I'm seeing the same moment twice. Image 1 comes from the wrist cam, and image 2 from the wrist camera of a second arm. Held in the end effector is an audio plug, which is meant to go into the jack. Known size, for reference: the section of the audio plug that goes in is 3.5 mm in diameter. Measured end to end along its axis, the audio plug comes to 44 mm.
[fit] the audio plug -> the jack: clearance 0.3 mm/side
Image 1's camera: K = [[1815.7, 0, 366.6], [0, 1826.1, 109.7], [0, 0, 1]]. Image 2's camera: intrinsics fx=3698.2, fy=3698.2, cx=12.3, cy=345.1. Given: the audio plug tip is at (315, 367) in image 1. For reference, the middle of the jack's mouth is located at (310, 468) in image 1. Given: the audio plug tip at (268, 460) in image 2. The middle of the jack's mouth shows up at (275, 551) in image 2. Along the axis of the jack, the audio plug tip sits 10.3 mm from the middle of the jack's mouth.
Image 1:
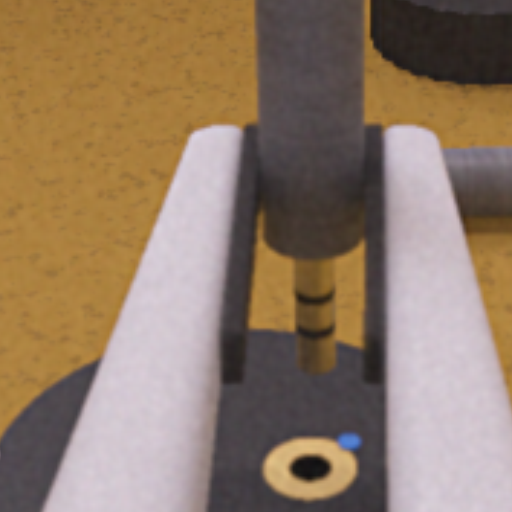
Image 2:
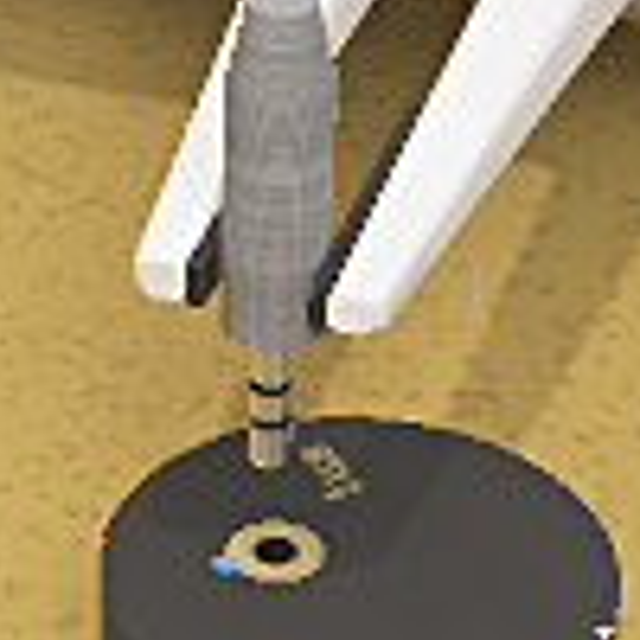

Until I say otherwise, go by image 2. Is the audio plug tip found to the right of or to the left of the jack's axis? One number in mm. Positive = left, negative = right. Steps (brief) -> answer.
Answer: Lower end at (268, 460), jack at (275, 551)
Gap along the axis ≈ 10.3 mm
Pushed straight in, it lands at (265, 558)
Its miss has a component of 10.6 px left
Scale that way ≈ 11.66 px/mm
Offset = 10.6 / 11.66 = 0.9 mm
=> 0.9

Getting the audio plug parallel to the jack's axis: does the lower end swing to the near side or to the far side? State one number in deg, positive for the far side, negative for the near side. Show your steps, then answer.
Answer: Lower end at (268, 460)
30 mm back along its center line: (277, 154)
If it were straight, that would be at (277, 154)
The difference has a component of 0.0 px to the far side
At about 6.42 px/mm, that's 0.0 / 6.42 = 0.0 mm
Its upper end leans asin(0.0 / 30) = 0° that way
=> 0

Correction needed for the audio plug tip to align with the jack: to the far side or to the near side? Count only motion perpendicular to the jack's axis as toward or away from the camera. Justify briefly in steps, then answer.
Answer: Image 2: lower end at (268, 460), jack at (275, 551)
Image 1: lower end at (315, 367), jack at (310, 468)
Let g be the gap along the axis, d the offset away from image 2's camera, and s the offset to the right in image 2
s ≈ -0.9 mm
In image 2 it looks 7.7 mm out along the axis: 0.8 g + 0.6 d = 7.7
In image 1 it looks 8.7 mm out along the axis: 0.77 g - 0.62 d - 0.15 s = 8.7
Solving: g = 10.3 mm, d = -1.0 mm
=> Far side
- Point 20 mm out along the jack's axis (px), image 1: (306, 283)
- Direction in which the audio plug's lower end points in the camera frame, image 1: [0.00, 0.88, 0.47]
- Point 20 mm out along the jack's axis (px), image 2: (282, 359)
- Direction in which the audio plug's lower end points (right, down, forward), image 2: [0.01, 0.83, 0.56]
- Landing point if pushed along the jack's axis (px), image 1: (317, 459)

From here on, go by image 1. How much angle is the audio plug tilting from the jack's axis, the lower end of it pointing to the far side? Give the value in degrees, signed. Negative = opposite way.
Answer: 0
